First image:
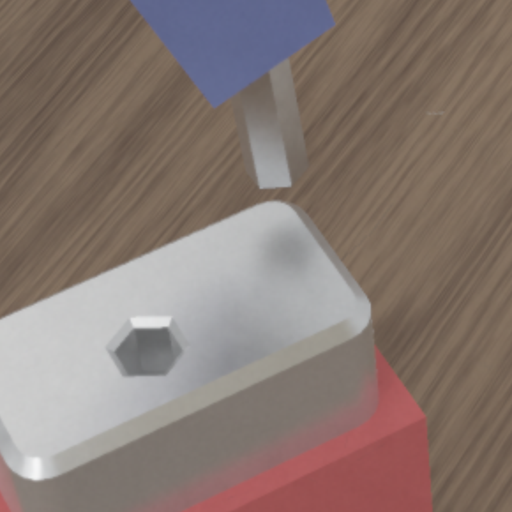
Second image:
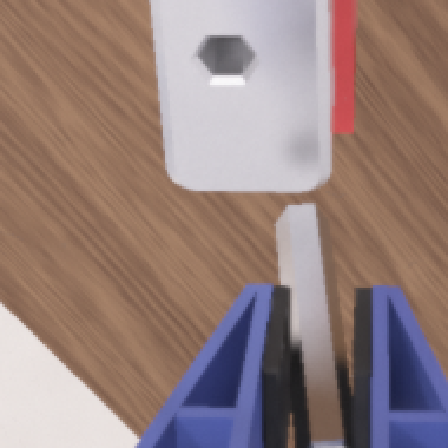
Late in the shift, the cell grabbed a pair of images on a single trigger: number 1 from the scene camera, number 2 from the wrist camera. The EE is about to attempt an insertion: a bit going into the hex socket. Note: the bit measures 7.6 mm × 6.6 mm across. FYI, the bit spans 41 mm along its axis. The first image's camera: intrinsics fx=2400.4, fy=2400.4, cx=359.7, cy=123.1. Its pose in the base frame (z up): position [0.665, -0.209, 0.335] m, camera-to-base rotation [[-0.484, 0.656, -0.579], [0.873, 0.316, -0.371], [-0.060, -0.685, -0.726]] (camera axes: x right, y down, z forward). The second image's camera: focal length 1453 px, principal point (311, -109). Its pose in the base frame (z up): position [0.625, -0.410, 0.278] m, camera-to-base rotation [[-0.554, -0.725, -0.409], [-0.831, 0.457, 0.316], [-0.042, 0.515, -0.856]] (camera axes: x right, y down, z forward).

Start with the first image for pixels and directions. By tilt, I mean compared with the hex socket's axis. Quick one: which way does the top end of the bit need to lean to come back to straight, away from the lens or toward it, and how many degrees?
Toward the lens, 7°
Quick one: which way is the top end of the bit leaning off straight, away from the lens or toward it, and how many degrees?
Away from the lens, 7°
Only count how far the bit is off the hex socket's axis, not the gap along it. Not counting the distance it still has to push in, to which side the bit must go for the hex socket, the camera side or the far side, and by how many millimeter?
To the camera side, 17 mm.
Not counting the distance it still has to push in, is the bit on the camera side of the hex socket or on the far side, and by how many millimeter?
On the far side, 17 mm.
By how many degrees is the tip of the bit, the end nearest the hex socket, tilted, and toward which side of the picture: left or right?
3° to the right
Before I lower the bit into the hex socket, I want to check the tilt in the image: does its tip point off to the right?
Yes
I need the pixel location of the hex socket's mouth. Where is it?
(147, 346)
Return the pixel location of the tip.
(278, 171)
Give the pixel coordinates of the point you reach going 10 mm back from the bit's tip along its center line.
(265, 108)
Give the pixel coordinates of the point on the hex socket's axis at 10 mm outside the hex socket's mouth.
(136, 291)
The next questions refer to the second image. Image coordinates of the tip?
(301, 219)
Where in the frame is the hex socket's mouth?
(225, 60)
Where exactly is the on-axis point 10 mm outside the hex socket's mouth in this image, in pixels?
(218, 106)
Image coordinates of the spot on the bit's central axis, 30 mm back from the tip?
(320, 387)
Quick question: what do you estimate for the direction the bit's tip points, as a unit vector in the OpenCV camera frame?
[-0.08, -0.50, 0.86]
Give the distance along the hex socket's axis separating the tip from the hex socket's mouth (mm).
7 mm
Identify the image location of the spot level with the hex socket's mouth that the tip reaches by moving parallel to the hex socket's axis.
(303, 185)
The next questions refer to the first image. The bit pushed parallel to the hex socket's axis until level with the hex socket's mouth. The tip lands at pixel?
(282, 210)
